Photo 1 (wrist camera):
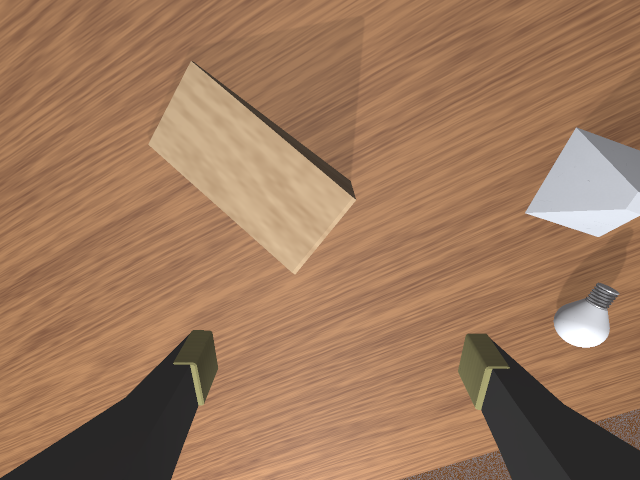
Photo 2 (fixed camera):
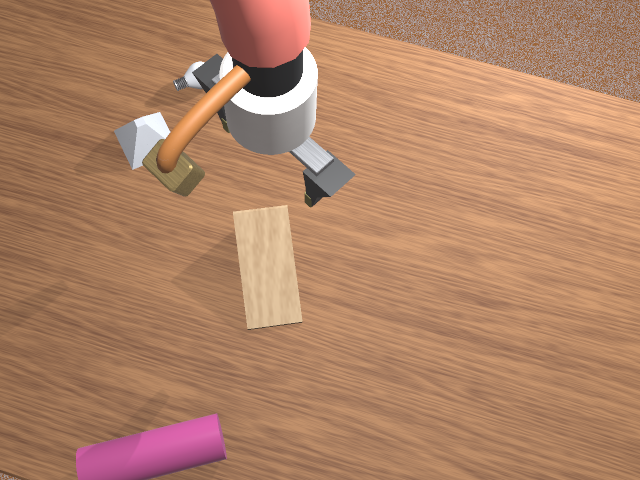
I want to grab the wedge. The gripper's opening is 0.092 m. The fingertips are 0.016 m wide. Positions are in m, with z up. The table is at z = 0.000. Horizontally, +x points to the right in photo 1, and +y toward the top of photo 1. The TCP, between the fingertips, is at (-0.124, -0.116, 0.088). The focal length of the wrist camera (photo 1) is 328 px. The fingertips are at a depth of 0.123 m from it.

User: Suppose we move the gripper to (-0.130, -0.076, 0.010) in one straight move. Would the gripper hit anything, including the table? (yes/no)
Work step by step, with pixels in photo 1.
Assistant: Path of the gripper's tip: (337, 351) to (325, 191)
Height above the table: 0.088 m to 0.010 m
After 0.072 m, a finger hits the wedge at (237, 223).
Answer: yes
